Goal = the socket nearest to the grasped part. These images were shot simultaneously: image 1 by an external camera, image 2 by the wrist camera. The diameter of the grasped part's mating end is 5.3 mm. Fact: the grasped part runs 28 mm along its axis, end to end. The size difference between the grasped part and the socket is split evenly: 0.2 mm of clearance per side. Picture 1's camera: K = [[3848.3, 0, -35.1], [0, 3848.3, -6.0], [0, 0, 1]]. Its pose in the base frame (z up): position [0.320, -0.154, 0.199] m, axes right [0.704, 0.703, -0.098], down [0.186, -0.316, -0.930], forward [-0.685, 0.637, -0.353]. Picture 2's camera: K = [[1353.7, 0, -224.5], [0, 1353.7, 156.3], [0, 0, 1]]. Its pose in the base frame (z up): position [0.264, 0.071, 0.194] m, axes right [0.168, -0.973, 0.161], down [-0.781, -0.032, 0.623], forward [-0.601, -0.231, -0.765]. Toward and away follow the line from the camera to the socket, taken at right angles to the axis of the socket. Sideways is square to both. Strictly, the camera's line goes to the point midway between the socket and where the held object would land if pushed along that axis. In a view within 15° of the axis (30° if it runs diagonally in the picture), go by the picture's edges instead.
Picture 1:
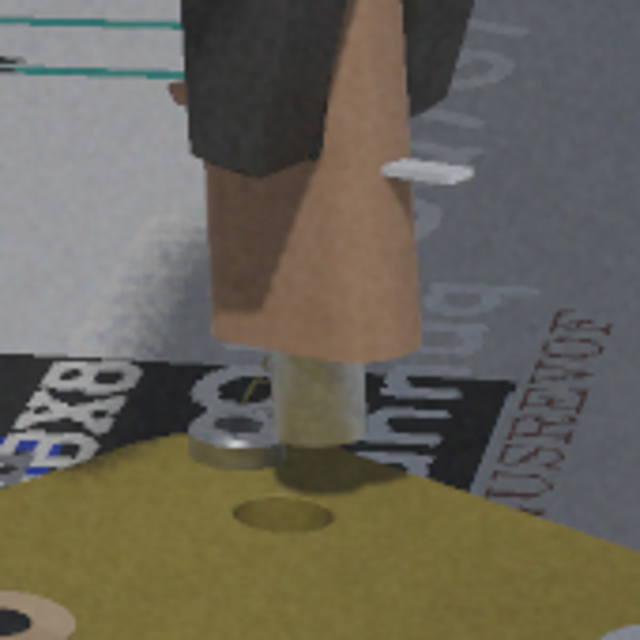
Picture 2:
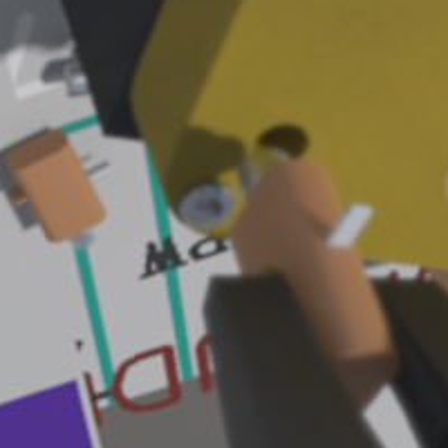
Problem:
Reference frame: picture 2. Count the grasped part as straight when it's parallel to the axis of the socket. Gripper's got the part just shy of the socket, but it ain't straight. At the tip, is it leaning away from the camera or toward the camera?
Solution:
Toward
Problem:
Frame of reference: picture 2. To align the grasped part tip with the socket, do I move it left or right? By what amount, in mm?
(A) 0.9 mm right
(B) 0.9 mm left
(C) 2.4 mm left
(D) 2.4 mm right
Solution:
D
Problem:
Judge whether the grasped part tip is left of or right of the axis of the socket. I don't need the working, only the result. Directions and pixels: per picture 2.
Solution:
left
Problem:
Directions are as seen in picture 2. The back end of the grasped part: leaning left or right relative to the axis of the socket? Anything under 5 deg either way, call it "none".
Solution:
none
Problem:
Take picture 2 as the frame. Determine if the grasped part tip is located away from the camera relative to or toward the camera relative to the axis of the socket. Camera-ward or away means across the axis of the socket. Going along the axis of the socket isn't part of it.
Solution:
toward
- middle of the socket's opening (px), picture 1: (283, 513)
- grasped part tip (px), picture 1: (320, 434)
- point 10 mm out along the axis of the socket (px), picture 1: (290, 344)
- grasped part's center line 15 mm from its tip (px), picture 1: (307, 176)
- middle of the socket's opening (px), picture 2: (280, 146)
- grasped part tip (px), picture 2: (262, 166)
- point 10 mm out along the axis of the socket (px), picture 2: (310, 208)
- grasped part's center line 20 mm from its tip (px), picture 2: (316, 320)
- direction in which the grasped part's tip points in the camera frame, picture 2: [0.01, -0.69, 0.72]
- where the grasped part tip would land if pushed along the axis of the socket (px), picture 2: (252, 143)
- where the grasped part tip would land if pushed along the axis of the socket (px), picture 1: (317, 499)
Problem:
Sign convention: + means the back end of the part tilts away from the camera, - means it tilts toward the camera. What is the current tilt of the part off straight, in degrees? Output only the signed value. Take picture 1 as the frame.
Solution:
+4
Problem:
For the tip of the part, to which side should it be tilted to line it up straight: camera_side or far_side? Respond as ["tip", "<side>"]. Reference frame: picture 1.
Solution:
["tip", "far_side"]
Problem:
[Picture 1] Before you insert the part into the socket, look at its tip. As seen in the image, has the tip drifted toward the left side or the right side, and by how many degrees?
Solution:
The right side, 5 degrees
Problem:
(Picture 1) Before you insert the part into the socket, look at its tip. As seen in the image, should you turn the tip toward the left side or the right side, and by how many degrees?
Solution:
The left side, 5 degrees
